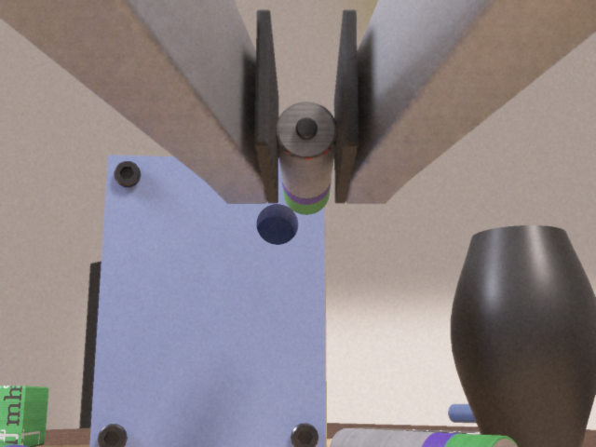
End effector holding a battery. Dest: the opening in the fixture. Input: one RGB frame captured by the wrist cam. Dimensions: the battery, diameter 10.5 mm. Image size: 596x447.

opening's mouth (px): (277, 224)
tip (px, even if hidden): (306, 192)
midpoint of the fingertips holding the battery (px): (306, 150)
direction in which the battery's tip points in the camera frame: [0.00, 0.20, 0.98]
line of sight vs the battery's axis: 14°
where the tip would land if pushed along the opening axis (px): (296, 223)
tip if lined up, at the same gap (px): (284, 193)

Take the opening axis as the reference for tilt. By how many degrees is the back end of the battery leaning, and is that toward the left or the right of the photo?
5°, toward the left.

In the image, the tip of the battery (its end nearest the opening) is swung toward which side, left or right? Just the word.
right

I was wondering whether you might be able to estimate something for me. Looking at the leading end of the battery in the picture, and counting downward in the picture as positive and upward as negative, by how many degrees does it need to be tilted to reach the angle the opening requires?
+2°
